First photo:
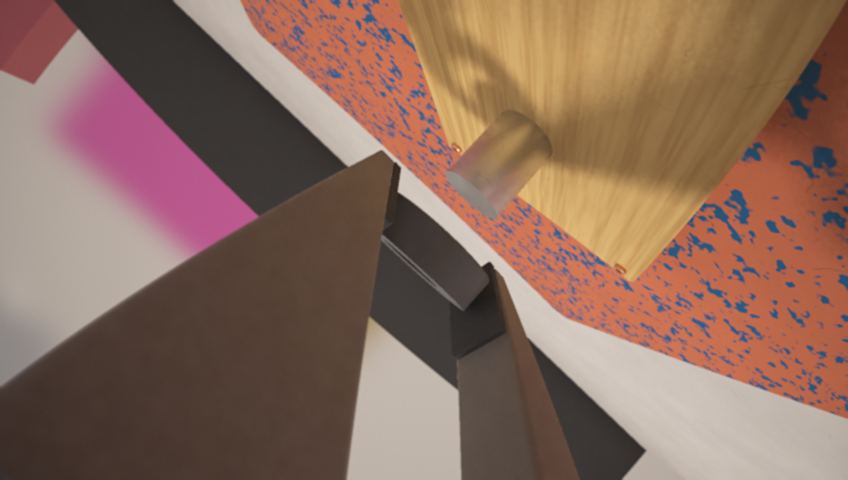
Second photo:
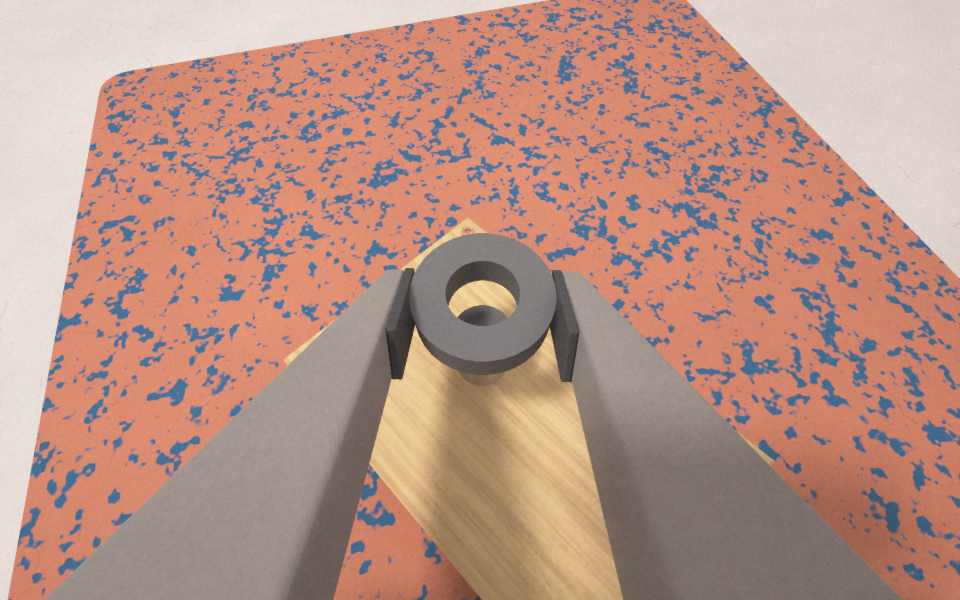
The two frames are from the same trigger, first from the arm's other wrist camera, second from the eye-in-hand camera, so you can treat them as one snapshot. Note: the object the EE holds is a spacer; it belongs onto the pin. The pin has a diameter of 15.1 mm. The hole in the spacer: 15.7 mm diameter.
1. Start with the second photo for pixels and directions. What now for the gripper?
It's lined up and straight, so guide it straight on.
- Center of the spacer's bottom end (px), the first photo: (435, 234)
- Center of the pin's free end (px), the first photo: (471, 195)
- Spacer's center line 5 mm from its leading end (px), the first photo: (420, 251)
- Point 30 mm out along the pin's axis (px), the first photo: (377, 297)
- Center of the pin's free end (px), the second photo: (482, 331)
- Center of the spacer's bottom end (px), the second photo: (482, 310)
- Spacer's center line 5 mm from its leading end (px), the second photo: (482, 299)
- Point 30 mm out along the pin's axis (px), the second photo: (483, 265)
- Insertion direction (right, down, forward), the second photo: [0.00, 0.48, 0.88]
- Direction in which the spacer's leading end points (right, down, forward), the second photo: [0.00, 0.48, 0.88]
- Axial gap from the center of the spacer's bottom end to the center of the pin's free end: 11.7 mm
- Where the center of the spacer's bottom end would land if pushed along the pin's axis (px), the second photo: (482, 332)
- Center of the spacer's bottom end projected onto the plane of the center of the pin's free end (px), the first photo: (471, 195)
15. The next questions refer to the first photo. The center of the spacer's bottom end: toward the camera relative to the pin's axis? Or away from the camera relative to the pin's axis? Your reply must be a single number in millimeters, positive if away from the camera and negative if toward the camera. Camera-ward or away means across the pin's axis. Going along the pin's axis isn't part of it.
-0.1
